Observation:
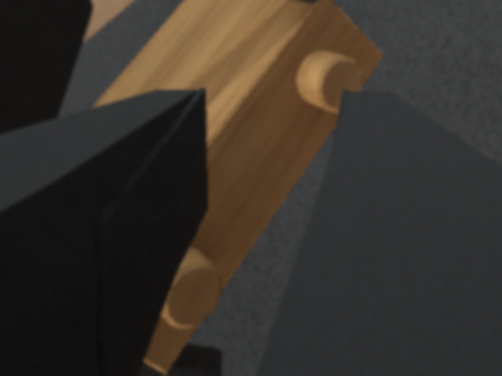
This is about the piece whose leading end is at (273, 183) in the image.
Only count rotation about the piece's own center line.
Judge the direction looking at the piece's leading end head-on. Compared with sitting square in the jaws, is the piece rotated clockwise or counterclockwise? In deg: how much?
clockwise, 27°
